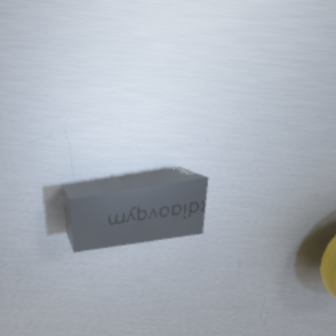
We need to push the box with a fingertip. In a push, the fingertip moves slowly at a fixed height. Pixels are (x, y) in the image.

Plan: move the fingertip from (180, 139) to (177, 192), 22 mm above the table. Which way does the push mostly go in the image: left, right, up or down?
down

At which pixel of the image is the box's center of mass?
(128, 208)

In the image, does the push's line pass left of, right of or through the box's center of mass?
Right of it

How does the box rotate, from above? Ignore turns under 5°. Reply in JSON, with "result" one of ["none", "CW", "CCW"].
{"result": "CW"}
